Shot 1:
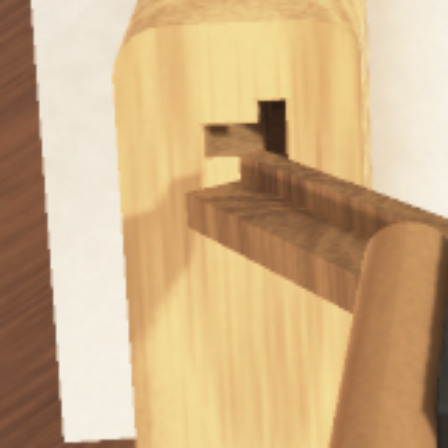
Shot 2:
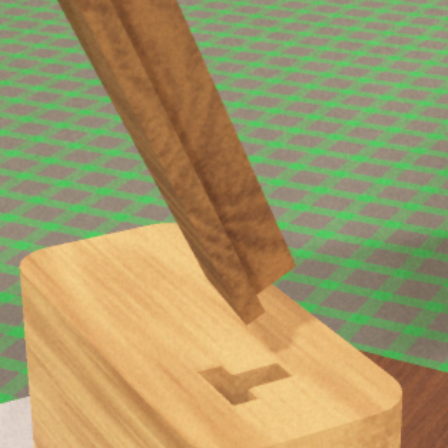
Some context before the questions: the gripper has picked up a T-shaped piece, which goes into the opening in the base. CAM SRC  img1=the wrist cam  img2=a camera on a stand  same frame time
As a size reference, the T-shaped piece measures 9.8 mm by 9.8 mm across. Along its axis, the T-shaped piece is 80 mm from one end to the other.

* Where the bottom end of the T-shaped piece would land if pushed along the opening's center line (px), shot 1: x=235, y=142
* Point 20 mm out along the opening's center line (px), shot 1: x=229, y=230
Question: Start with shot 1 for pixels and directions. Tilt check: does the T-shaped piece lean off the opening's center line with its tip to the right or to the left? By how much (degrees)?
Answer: 23° left
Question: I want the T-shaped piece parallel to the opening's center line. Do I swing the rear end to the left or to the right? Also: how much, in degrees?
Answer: 23° left
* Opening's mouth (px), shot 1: x=245, y=141
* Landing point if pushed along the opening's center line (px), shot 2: x=259, y=373
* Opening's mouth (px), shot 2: x=250, y=375
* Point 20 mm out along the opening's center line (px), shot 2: x=249, y=235
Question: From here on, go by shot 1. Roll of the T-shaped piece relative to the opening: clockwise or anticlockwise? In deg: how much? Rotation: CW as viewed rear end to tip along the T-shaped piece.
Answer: 0°
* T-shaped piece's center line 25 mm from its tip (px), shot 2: x=199, y=161
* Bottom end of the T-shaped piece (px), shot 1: x=224, y=199
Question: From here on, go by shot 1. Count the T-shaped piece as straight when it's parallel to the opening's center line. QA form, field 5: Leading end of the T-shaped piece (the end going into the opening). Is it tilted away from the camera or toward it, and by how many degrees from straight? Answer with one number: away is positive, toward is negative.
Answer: 24°
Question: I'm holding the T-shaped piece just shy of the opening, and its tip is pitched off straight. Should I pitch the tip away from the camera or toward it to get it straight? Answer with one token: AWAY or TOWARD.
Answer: TOWARD
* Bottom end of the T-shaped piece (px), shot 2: x=258, y=282
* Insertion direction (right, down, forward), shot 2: [0.01, 0.90, 0.43]
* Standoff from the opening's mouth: 13 mm
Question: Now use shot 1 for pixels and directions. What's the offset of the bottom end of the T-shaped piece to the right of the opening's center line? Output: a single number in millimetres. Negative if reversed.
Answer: -1
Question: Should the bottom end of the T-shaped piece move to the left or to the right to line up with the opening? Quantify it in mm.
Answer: 1 mm right
